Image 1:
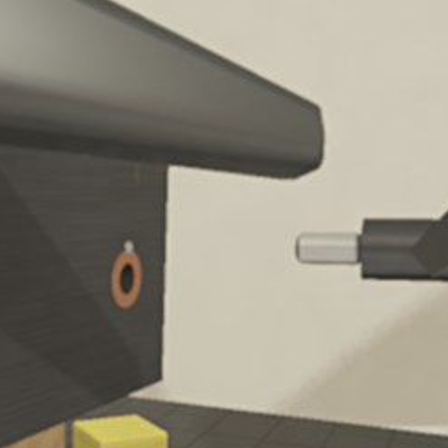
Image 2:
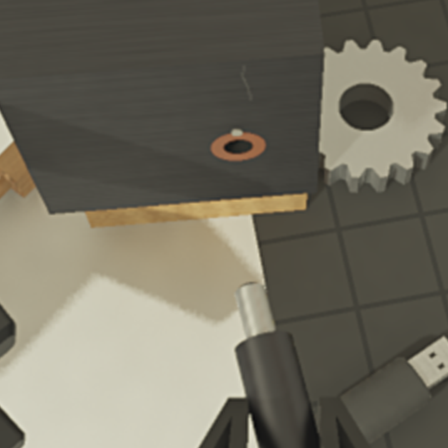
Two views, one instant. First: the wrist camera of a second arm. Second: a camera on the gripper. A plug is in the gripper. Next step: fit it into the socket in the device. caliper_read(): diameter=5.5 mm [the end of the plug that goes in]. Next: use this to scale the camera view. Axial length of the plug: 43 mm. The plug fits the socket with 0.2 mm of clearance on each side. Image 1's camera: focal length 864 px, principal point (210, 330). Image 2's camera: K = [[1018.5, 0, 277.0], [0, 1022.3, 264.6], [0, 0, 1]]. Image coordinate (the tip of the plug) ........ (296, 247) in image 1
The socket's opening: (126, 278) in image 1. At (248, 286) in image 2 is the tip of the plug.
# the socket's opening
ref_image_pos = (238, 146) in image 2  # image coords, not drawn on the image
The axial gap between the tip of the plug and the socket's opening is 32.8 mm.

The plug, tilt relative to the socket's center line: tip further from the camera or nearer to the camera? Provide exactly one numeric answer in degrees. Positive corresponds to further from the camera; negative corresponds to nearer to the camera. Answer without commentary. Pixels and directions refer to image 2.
+2.3
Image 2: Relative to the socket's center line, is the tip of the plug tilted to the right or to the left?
Left
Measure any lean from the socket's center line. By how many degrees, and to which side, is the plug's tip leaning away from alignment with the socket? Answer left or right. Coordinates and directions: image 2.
9.0 degrees, left
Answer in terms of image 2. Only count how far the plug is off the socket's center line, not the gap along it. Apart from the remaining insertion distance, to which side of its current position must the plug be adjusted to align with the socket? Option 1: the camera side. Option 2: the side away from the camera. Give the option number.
2
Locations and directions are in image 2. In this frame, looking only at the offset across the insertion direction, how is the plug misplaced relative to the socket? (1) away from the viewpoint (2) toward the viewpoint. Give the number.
2
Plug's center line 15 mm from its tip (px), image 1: (387, 249)
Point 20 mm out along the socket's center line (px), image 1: (225, 288)
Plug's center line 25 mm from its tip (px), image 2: (283, 420)
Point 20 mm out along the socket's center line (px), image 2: (245, 239)
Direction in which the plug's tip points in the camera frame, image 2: [-0.24, -0.88, 0.42]
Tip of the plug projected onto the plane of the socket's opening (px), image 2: (235, 125)
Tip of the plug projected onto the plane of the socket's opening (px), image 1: (127, 235)
